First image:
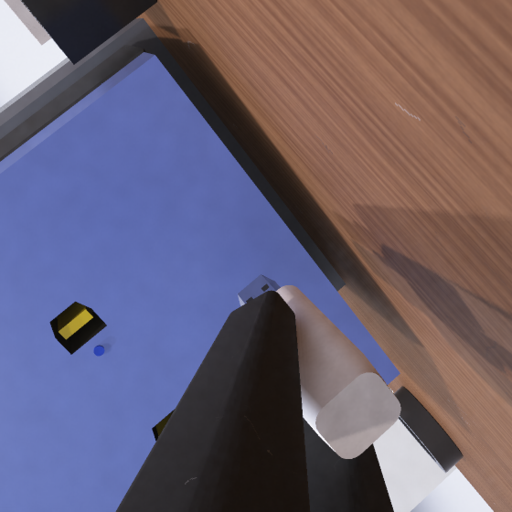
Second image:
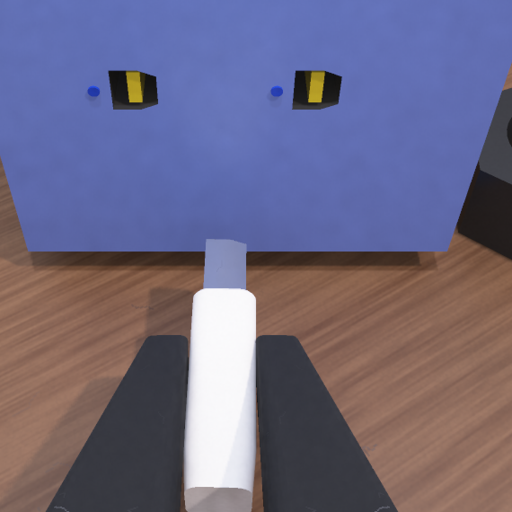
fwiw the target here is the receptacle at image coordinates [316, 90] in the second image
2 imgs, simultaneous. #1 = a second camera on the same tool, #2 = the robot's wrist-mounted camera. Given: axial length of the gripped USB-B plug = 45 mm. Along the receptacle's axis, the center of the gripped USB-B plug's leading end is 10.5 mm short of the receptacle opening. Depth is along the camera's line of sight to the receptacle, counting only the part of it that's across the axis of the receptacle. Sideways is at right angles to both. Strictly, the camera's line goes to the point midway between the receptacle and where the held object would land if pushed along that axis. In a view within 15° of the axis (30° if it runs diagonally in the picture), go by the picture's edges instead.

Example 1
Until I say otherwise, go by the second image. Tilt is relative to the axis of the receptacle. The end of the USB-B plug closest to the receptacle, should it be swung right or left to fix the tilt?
It should be swung left.
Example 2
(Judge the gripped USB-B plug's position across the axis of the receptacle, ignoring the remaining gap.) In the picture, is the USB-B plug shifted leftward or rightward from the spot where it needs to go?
It's shifted leftward.
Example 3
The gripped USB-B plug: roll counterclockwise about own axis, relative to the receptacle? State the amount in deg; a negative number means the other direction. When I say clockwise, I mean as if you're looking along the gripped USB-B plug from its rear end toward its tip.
0
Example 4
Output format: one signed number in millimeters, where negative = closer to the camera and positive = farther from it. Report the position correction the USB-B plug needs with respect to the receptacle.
-28.3
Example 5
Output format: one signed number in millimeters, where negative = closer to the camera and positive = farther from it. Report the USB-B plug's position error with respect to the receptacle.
28.3
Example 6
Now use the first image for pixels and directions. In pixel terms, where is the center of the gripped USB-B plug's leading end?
[260, 297]
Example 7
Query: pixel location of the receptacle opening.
[76, 326]
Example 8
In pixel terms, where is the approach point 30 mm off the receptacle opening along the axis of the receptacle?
[85, 398]
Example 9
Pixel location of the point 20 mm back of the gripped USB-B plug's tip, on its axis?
[295, 340]
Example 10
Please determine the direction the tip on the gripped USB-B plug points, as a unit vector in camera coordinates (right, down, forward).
[-0.33, -0.19, 0.92]
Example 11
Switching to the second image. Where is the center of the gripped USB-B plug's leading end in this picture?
[226, 252]
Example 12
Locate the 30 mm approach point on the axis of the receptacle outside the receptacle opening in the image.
[336, 229]
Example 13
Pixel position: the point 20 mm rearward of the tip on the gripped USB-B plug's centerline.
[223, 347]
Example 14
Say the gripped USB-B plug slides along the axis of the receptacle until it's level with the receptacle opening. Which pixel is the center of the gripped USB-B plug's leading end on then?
[226, 209]
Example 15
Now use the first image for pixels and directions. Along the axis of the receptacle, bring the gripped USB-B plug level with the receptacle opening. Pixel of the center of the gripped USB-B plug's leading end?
[245, 279]
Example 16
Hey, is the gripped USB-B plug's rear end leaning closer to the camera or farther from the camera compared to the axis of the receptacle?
farther
